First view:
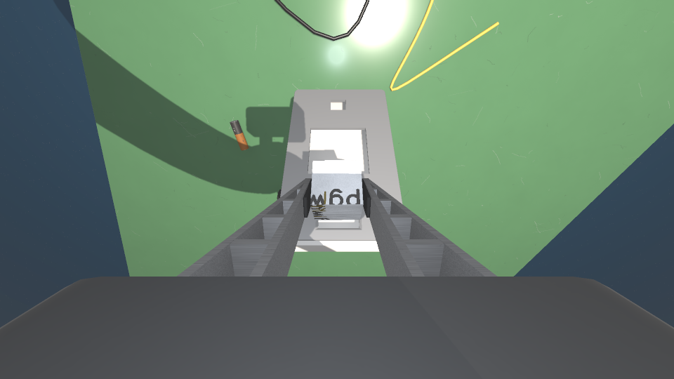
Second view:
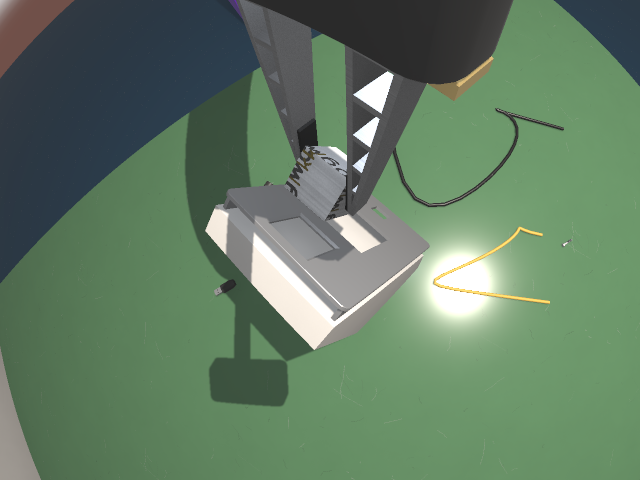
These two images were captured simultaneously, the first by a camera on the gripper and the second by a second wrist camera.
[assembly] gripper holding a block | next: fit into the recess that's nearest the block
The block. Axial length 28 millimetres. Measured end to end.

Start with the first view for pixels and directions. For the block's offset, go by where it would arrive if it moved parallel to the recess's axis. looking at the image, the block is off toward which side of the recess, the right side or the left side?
the left side
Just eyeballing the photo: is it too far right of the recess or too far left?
It's too far left.
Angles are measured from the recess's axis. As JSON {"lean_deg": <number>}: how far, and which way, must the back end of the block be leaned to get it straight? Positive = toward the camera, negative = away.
{"lean_deg": -2.1}
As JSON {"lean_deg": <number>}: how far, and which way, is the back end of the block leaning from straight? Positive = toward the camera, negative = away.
{"lean_deg": 2.1}
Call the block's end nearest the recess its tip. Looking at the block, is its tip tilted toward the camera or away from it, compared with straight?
away
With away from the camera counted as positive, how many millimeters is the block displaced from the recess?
-5 mm
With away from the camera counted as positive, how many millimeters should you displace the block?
5 mm
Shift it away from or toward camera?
Away
